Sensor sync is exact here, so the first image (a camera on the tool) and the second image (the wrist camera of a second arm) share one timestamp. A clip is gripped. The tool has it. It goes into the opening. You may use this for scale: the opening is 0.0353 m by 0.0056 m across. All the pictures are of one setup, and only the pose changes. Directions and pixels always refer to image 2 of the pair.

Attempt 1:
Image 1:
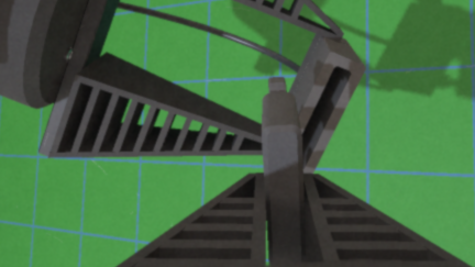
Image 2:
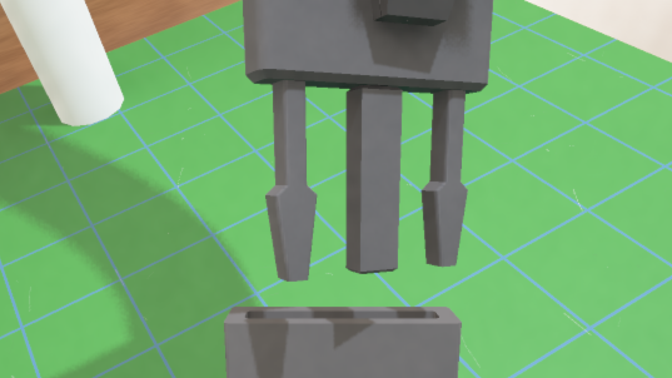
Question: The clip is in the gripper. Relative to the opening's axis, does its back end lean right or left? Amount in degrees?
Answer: Left, 1 degree

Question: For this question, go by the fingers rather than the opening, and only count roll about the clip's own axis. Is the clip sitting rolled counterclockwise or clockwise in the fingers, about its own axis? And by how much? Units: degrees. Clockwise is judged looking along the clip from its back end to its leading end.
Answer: Counterclockwise, 3 degrees

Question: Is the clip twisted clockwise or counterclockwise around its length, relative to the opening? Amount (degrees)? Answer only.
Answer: Counterclockwise, 26 degrees

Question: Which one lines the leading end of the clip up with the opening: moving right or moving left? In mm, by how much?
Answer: Left, 5.0 mm

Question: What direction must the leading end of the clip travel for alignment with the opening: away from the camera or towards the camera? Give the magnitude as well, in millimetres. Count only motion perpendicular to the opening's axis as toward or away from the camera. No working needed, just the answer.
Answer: Away, 11.5 mm
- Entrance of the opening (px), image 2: [341, 314]

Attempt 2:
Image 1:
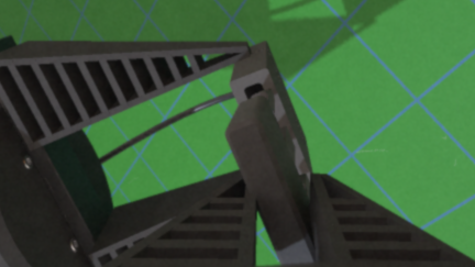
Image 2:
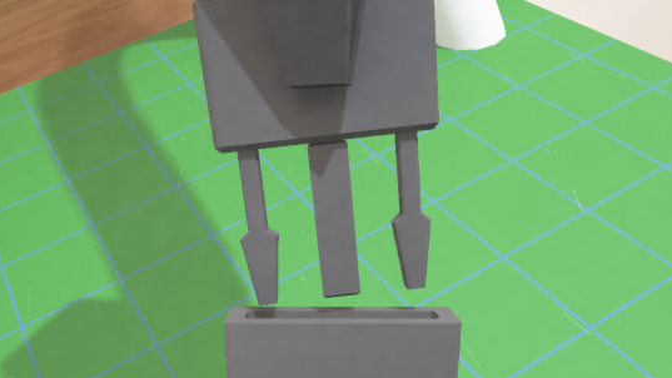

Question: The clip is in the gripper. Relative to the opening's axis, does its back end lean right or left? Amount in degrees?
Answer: Left, 6 degrees

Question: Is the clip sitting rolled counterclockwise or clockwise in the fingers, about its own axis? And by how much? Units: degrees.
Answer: Counterclockwise, 23 degrees

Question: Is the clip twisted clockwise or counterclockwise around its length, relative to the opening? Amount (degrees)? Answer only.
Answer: Counterclockwise, 1 degree

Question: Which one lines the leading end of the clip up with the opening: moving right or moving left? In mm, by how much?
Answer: Right, 0.1 mm

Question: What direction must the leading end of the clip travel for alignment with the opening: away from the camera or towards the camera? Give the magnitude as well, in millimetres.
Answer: Towards, 2.9 mm
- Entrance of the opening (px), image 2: [341, 314]

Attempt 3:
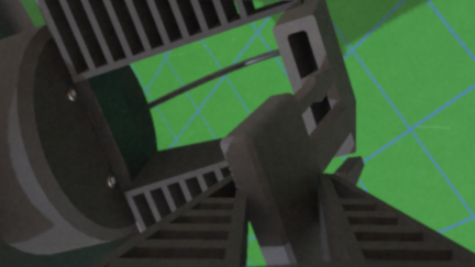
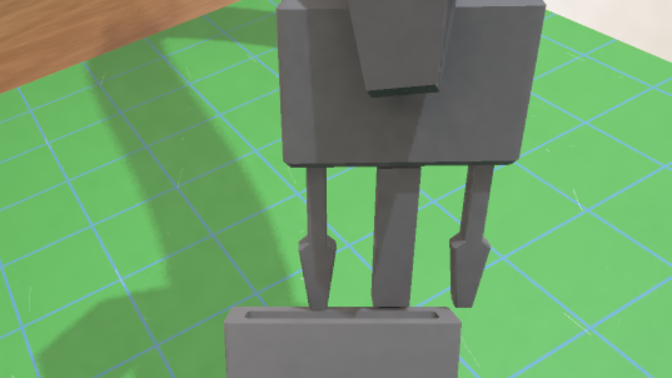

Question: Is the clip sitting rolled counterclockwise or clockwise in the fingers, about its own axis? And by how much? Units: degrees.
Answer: Counterclockwise, 21 degrees

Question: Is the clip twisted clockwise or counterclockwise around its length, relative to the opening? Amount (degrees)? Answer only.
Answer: 0 degrees

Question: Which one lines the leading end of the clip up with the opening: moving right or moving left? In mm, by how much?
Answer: Left, 9.0 mm

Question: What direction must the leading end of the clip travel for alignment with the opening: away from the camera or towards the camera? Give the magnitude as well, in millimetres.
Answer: Towards, 5.8 mm
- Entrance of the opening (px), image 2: [341, 314]

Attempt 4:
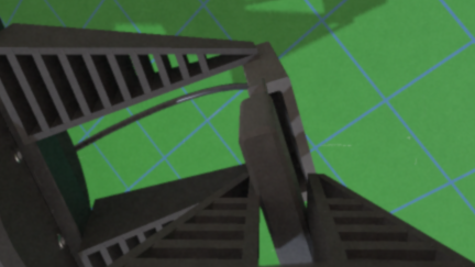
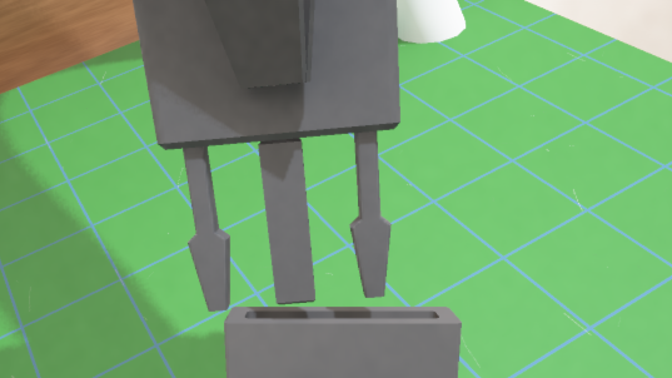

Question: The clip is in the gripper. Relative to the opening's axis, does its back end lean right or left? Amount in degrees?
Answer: Left, 5 degrees

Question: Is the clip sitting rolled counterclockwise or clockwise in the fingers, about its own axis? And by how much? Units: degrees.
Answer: Counterclockwise, 17 degrees

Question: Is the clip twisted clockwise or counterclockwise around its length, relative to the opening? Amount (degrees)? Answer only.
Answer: Counterclockwise, 1 degree

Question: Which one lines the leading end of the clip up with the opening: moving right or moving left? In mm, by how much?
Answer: Right, 8.2 mm

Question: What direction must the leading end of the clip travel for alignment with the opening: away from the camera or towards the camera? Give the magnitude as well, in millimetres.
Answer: Away, 3.2 mm
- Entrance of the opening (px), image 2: [341, 314]

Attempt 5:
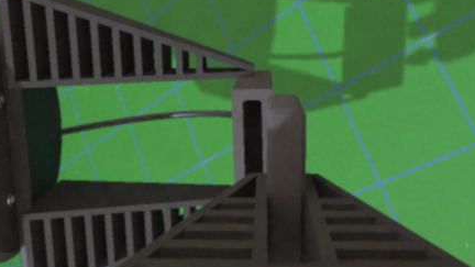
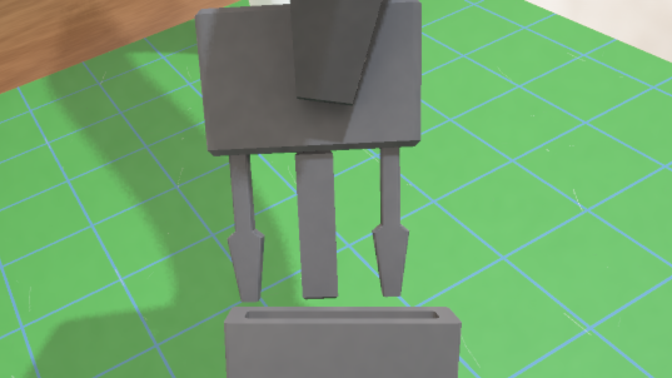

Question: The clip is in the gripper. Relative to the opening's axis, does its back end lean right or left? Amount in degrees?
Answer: Left, 3 degrees

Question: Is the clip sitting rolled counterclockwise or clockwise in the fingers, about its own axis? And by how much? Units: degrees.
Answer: 0 degrees

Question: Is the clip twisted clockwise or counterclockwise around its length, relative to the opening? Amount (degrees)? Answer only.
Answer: Clockwise, 2 degrees

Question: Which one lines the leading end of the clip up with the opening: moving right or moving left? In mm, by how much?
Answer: Right, 4.0 mm

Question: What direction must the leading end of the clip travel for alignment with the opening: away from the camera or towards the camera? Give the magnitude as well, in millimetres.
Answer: Towards, 7.8 mm
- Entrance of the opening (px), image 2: [341, 314]
